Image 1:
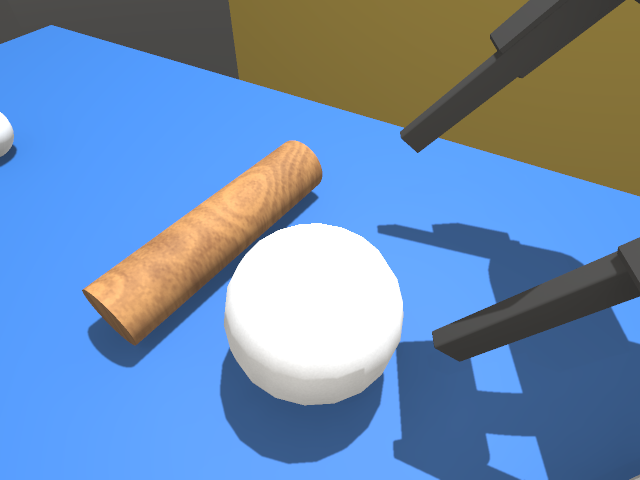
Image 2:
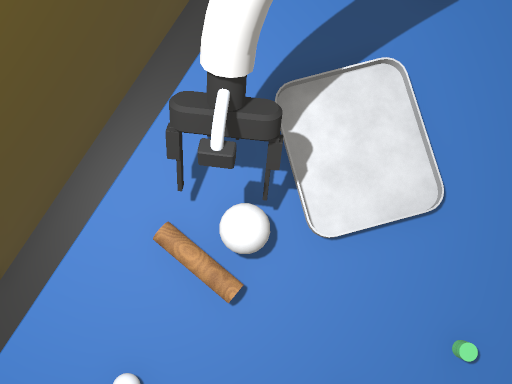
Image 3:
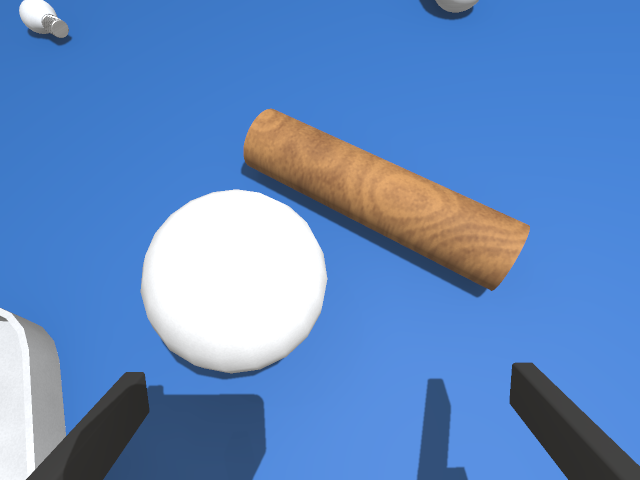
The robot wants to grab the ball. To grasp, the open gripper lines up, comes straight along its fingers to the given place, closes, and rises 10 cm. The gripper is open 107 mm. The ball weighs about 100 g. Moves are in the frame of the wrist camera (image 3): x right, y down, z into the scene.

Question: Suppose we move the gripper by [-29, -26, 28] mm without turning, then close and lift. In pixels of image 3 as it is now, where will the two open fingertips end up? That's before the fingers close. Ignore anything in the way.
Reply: [102, 291] and [394, 283]

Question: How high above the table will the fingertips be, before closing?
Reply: 42 mm

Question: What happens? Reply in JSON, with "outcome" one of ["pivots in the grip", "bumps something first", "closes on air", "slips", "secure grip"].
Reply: {"outcome": "secure grip"}

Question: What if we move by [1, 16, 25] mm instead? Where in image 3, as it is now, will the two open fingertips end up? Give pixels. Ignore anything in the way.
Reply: [182, 411] and [480, 404]

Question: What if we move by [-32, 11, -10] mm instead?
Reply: [11, 449] and [408, 440]

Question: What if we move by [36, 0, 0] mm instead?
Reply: [268, 392] and [632, 383]
